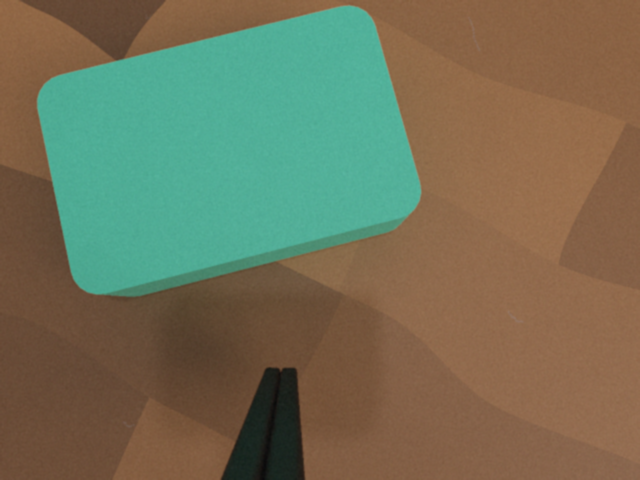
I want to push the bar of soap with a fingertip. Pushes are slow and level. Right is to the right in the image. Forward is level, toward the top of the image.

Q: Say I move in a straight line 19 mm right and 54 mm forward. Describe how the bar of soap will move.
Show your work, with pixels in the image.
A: The push goes from (281, 394) to (355, 187).
In the image, it goes mostly up.
The center of mass is at (234, 159). Projected to the push's height, it's at (231, 153).
The push's line passes right of the center of mass.
Pushing up, right of the center of mass, turns it counterclockwise.
Answer: It slides, and turns counterclockwise by about 20° (seen from above).
